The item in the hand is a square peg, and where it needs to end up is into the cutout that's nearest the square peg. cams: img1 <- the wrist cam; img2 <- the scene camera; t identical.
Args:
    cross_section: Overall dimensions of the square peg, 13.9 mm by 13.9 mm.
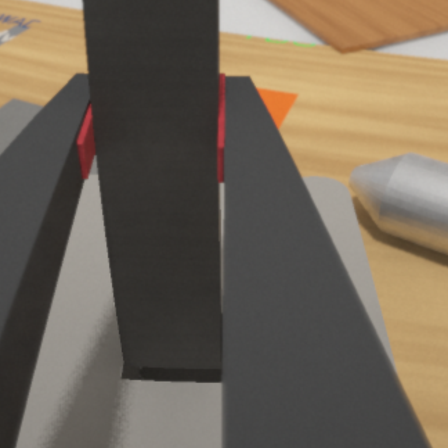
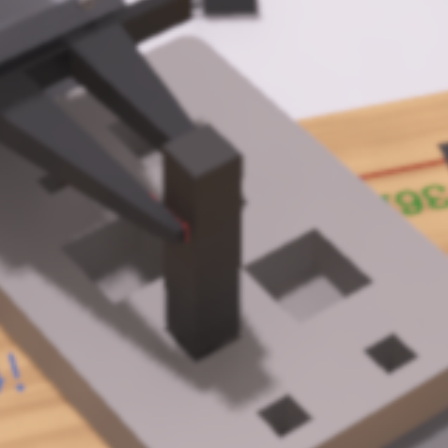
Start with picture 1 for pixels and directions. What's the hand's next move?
It's lined up and straight, so push it straight in.
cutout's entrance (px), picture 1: x=174, y=345
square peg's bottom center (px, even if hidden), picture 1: x=175, y=335
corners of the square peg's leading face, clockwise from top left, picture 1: x=137, y=304, x=219, y=306, x=218, y=368, x=127, y=365
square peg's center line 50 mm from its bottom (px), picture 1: x=158, y=40
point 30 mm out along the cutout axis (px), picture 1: x=164, y=196
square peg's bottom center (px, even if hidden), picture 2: x=202, y=328
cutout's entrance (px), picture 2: x=202, y=332
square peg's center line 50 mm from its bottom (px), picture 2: x=202, y=188
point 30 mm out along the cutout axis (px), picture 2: x=202, y=251
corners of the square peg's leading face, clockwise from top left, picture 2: x=167, y=324, x=208, y=302, x=238, y=332, x=197, y=355
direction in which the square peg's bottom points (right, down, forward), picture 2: [-0.02, 0.72, 0.70]
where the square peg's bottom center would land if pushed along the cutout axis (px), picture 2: x=202, y=333
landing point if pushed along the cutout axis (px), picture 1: x=176, y=343
